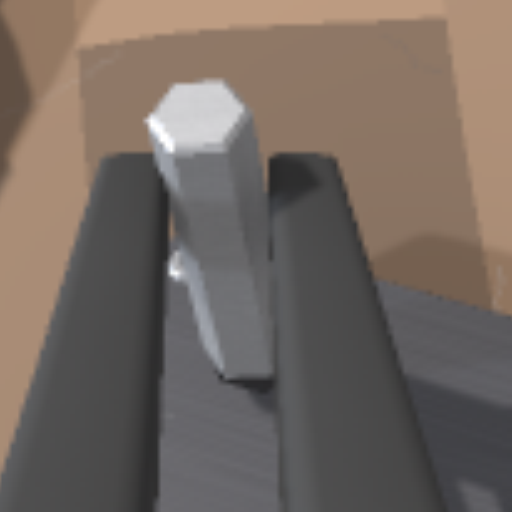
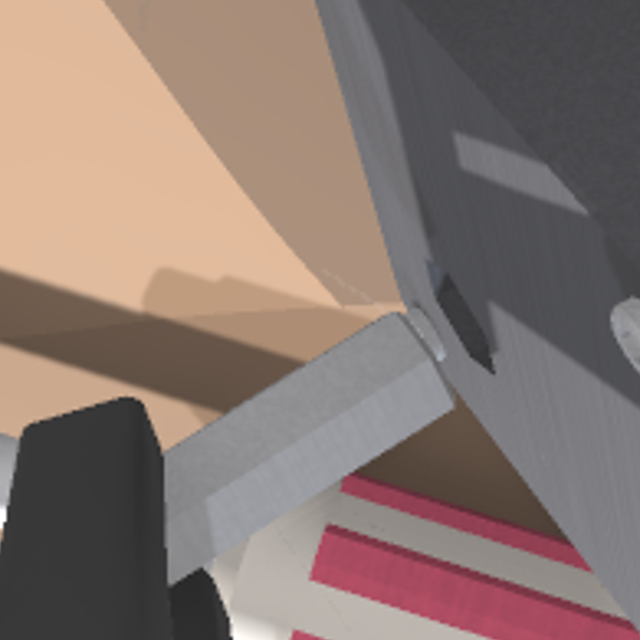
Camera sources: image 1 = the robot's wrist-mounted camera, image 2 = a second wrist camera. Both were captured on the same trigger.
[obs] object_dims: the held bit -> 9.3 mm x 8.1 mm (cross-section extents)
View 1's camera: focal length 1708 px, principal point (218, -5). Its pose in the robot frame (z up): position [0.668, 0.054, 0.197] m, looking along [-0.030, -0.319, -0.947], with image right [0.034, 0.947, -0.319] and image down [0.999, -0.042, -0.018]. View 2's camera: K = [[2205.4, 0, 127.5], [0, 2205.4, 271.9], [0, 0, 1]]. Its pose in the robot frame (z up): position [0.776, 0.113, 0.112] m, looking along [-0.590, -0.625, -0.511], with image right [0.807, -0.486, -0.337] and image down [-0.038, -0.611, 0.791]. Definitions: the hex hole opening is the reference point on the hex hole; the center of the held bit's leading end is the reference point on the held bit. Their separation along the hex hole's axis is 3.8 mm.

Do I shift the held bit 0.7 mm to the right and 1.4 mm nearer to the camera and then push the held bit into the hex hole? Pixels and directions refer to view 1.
Not yet. That move goes the wrong way. Swing the held bit's back end 3 degrees to the right, pivoting on its leading end. Turn it 22 degrees clockwise, as seen from its back end. Shift the held bit 0.7 mm to the right and 1.4 mm further from the camera. Then slide it straight in.
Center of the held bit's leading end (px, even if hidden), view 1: (249, 345)
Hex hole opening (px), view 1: (256, 352)
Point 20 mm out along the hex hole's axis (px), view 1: (243, 241)
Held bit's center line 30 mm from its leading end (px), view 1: (210, 170)
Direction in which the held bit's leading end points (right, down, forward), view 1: [0.13, 0.68, 0.72]
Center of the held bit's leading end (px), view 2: (425, 356)
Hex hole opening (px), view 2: (459, 316)
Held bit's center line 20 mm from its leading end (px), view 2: (190, 502)
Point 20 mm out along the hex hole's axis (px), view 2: (221, 450)
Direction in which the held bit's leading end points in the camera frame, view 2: [0.85, -0.52, 0.07]
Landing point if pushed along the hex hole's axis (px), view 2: (470, 330)
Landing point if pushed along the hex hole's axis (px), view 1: (251, 365)
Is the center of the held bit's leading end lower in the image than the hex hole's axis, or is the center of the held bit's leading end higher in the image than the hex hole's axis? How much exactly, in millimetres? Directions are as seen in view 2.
Lower, 1.3 mm
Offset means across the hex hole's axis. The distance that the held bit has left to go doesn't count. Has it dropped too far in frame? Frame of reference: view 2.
Yes
